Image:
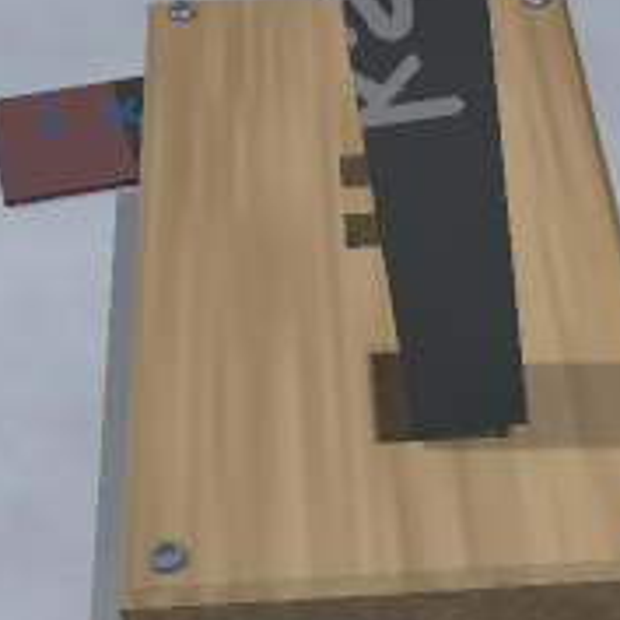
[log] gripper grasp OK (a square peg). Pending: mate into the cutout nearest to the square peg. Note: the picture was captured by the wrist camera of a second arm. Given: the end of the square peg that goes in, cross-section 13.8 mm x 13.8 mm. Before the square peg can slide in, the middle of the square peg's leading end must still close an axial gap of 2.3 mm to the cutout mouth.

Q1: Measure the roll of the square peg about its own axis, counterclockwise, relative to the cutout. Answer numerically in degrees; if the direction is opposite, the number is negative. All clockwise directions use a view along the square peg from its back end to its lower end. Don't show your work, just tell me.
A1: 1
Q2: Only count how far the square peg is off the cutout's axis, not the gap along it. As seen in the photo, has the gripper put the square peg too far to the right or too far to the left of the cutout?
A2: It has put it too far to the right.
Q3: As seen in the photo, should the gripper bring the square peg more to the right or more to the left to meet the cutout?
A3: It should bring it more to the left.
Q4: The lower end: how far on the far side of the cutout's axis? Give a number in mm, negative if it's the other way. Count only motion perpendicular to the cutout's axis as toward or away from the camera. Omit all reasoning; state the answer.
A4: -2.6
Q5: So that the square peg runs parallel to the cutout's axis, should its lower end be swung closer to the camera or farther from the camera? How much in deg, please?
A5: Farther, 2°
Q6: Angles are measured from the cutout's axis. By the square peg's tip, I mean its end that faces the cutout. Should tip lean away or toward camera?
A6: away
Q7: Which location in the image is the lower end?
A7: (465, 392)
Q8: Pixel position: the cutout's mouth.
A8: (437, 390)
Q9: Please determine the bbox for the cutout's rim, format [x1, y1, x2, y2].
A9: [371, 343, 507, 439]
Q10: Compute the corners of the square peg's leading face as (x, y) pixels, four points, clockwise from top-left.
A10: (404, 362), (513, 346), (528, 423), (414, 439)
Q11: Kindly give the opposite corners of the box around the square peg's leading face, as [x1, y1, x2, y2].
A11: [404, 346, 528, 439]
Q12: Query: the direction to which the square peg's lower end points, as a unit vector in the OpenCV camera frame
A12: [0.11, 0.66, 0.75]
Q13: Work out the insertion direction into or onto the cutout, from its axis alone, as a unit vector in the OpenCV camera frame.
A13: [-0.01, 0.64, 0.77]
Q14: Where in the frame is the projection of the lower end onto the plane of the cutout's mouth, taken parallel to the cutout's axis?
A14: (464, 405)
